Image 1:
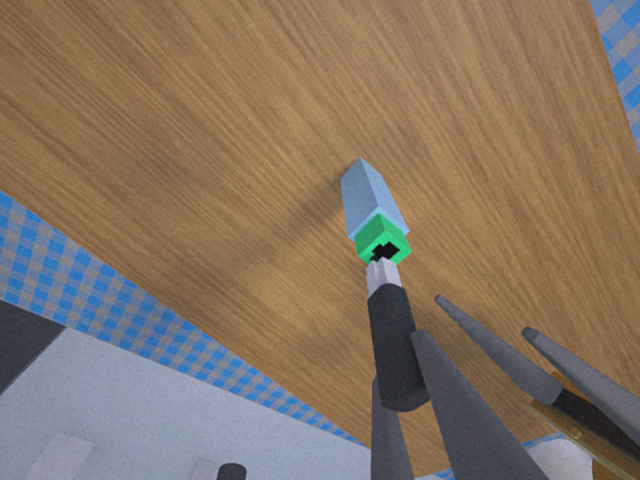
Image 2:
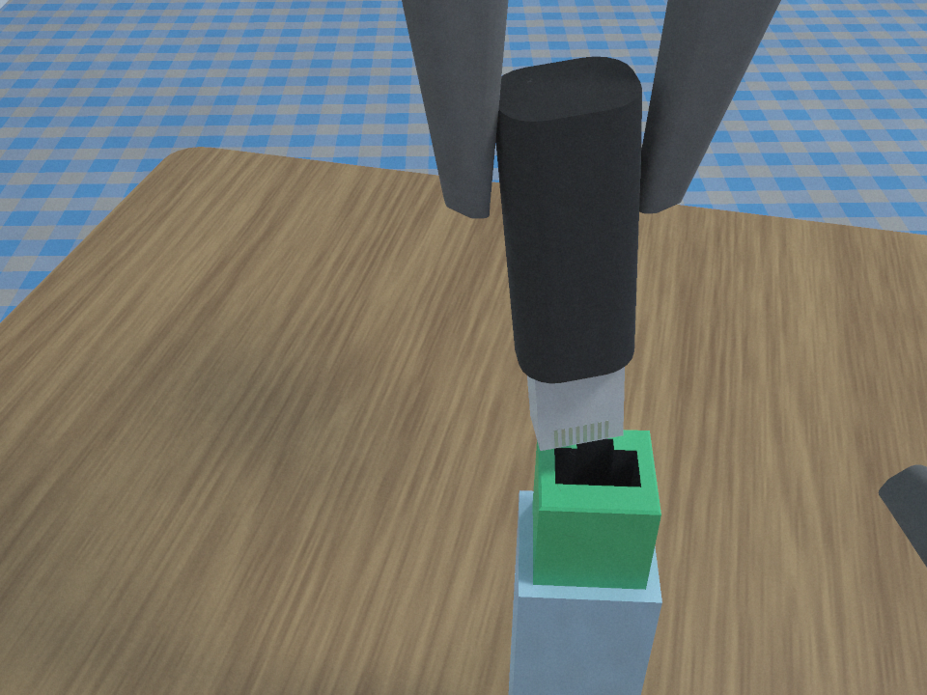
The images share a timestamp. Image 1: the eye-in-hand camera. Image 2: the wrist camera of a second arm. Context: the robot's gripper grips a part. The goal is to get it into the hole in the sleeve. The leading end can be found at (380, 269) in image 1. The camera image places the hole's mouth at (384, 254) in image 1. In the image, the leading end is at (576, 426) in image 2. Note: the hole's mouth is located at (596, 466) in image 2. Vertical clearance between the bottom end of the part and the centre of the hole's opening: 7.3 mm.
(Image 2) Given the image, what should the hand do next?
Tilt the part's back end 5° right and 5° to the far side, pivoting on its leading end. Twist it 12° clockwise, as seen from its back end. Shift the part 4 mm right. Then slide it straight in.

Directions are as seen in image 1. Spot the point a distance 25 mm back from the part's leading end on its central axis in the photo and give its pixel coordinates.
(390, 318)

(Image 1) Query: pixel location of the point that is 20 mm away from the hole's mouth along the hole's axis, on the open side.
(393, 284)

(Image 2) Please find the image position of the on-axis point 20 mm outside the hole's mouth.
(610, 362)

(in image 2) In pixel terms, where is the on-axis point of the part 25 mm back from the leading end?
(572, 291)

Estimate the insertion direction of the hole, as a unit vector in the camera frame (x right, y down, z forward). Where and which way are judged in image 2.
[0.00, 0.76, 0.65]

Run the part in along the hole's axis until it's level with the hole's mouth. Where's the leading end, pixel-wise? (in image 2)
(572, 462)

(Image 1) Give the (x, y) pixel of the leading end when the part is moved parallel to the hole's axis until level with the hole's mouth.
(377, 258)
